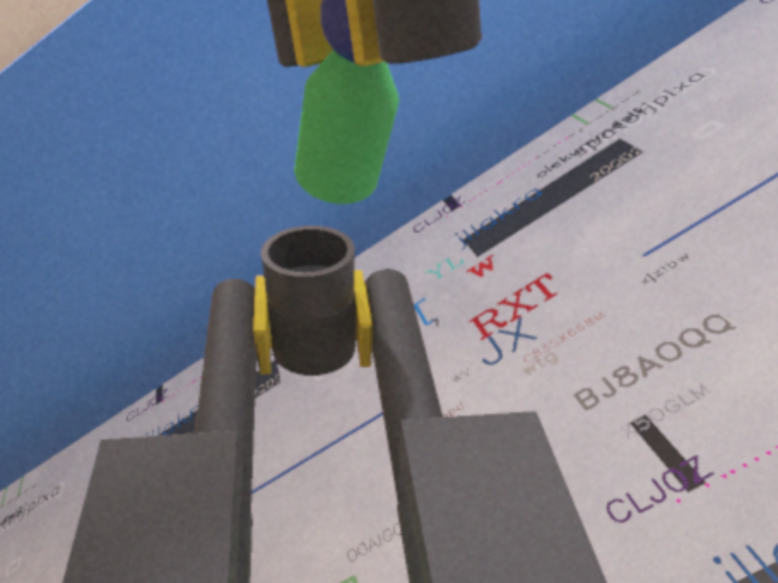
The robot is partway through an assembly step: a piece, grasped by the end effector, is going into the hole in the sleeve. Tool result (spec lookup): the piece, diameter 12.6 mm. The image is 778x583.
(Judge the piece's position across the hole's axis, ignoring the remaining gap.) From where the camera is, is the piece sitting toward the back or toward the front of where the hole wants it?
front
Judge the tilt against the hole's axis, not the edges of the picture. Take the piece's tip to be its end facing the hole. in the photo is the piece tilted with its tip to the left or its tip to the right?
left
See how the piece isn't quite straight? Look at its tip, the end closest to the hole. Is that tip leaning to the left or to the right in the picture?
Left
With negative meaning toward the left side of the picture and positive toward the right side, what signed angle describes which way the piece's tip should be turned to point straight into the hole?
+9°
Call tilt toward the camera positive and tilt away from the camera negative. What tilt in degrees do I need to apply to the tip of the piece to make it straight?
+17°
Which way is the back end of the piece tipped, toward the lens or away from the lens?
Toward the lens
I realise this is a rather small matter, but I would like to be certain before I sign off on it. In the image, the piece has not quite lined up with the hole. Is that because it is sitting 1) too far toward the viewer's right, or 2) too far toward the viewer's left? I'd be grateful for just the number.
1
